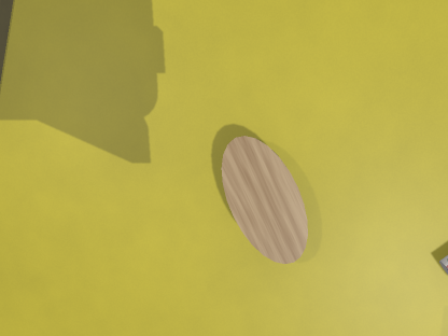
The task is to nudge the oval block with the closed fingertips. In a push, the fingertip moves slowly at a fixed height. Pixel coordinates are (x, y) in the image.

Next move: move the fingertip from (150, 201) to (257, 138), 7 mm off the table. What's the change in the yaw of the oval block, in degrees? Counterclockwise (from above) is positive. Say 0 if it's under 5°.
-36
